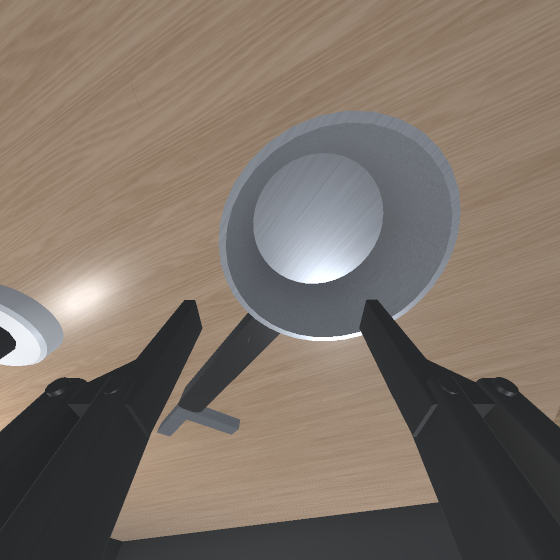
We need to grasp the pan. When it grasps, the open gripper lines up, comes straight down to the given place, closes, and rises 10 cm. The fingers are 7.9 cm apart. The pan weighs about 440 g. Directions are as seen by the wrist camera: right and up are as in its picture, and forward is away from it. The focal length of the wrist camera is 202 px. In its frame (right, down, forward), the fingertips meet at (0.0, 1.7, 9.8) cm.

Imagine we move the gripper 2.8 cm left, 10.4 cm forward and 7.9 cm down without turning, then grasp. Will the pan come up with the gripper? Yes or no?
No

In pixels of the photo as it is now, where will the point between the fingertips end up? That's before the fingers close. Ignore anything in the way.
(252, 375)

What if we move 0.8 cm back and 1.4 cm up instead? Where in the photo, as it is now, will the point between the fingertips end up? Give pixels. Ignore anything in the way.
(280, 287)

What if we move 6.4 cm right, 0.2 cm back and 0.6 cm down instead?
(415, 327)

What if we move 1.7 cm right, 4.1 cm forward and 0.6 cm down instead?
(304, 313)

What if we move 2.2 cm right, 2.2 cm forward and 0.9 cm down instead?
(318, 323)
